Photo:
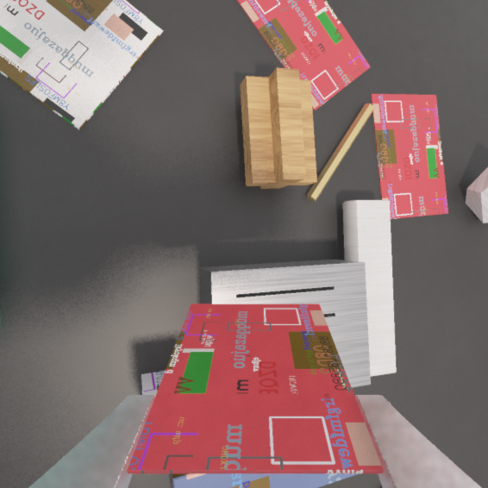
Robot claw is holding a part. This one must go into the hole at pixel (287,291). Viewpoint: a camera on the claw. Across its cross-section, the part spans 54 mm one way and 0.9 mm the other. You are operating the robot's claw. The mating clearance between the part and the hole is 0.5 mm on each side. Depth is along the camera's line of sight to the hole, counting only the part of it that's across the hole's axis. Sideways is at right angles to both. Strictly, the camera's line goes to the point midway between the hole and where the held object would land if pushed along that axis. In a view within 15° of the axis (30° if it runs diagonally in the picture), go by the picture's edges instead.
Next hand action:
Swing the part's rear end 20° up in the image and 11° away from the camera, pivoting on its tip. Shift the part 11 mm up in the image and 26 mm away from the camera. Then push it straight in.
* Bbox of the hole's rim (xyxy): [237, 286, 333, 297]
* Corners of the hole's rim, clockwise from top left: (237, 294), (332, 286), (333, 289), (237, 297)
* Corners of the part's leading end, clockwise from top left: (194, 303), (315, 303), (315, 305), (194, 305)
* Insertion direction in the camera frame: [-0.30, 0.04, 0.95]
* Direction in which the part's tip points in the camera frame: [0.00, -0.21, 0.98]
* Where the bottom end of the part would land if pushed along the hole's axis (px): (235, 294)
